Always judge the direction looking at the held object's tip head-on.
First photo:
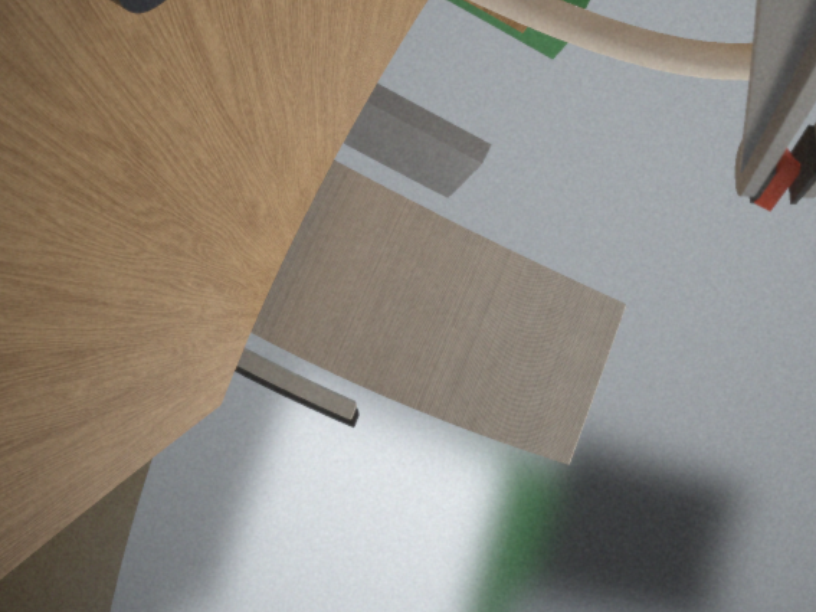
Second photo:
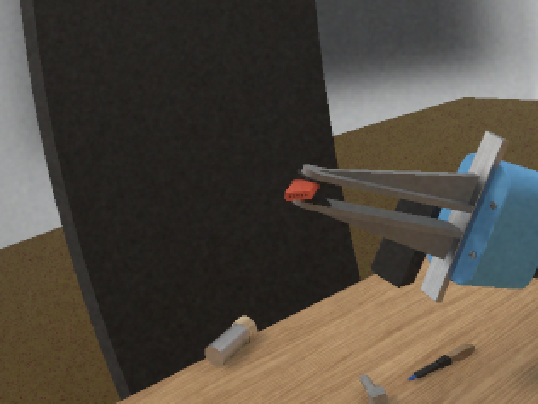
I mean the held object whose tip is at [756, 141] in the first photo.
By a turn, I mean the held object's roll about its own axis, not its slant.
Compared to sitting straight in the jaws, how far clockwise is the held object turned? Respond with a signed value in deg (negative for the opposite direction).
-27
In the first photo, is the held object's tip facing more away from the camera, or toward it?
Away
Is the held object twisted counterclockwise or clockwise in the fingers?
Counterclockwise
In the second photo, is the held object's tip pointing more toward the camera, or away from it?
Toward
